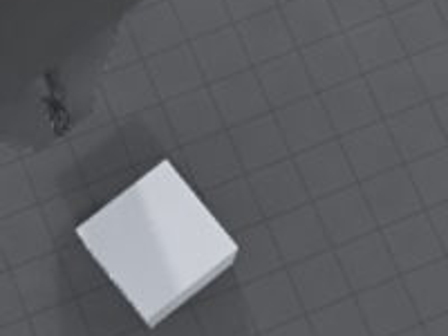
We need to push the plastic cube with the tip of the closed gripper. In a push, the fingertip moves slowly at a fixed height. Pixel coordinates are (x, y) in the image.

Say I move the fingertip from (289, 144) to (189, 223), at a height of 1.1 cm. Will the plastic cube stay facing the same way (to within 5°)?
Yes.
